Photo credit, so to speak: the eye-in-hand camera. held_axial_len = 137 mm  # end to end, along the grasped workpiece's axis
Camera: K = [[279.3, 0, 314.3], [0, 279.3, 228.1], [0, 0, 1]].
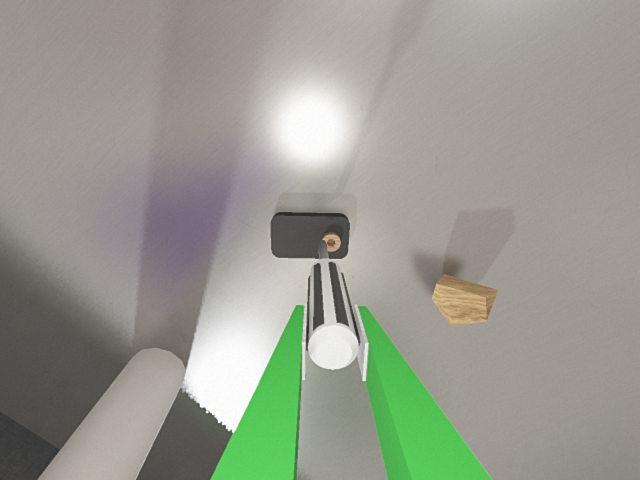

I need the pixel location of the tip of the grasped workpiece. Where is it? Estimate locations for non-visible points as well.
(322, 243)

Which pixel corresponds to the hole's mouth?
(331, 243)

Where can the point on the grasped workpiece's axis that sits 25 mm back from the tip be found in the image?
(323, 253)

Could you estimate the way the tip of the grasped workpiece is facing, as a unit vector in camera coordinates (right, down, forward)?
[0.00, -0.25, 0.97]

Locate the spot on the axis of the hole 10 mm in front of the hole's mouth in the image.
(331, 247)

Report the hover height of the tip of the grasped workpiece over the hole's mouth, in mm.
7.1

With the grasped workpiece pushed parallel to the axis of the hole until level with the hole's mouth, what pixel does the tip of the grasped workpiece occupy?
(322, 240)

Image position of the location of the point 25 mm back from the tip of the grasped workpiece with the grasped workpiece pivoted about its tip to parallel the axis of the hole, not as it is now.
(323, 256)

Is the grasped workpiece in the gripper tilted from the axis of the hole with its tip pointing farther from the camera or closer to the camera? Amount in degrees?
6° farther

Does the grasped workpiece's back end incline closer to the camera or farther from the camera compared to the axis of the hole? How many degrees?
6° closer

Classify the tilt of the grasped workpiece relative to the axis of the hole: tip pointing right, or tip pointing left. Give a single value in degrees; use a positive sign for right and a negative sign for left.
-1

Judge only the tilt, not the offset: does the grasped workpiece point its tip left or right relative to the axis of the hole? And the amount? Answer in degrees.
1° left

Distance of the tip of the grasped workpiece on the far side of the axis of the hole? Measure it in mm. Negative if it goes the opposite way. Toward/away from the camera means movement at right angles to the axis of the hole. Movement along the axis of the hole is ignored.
-3.6

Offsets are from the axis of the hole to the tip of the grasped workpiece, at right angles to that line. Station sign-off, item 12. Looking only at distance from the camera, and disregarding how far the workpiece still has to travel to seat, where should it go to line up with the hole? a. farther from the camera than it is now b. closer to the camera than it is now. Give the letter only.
a

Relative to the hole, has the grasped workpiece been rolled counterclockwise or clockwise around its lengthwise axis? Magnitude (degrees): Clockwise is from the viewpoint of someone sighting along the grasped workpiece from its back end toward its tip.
Can't tell exactly from this view: somewhere between 27° clockwise and 5° counterclockwise. I'd look again from closer, or from another side.

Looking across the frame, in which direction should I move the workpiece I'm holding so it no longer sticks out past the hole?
To the right.

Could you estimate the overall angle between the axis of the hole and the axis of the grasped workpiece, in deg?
6
